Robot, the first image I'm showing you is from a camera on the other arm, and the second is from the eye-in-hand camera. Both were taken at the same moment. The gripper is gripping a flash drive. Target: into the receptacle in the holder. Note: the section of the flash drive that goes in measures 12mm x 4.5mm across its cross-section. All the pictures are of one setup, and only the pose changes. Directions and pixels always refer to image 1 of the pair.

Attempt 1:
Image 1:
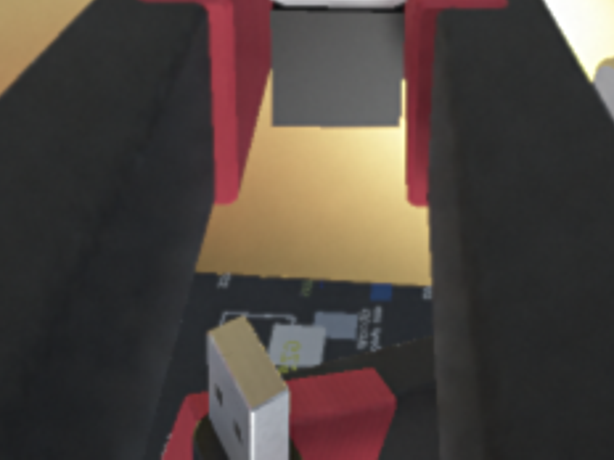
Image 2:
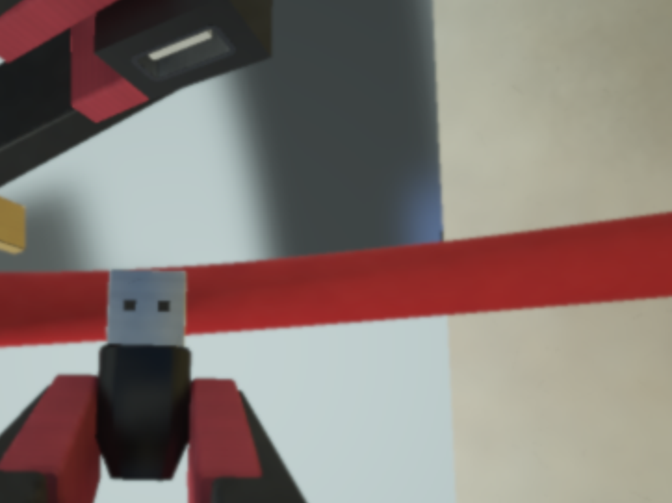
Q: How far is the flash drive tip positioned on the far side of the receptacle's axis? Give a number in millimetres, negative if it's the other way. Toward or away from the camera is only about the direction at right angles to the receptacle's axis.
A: -10.3
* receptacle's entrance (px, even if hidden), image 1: [342, 75]

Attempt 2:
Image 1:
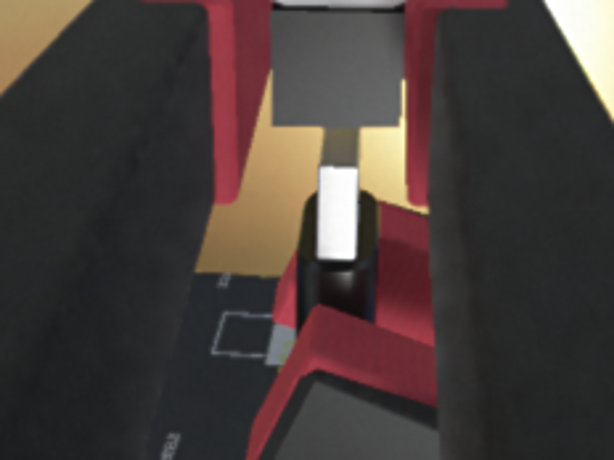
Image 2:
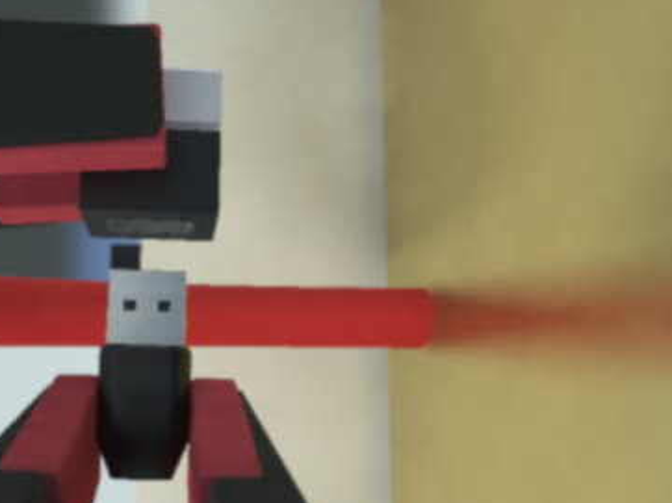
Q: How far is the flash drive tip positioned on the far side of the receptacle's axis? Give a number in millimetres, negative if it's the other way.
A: 0.0
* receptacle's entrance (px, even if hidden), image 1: [342, 75]
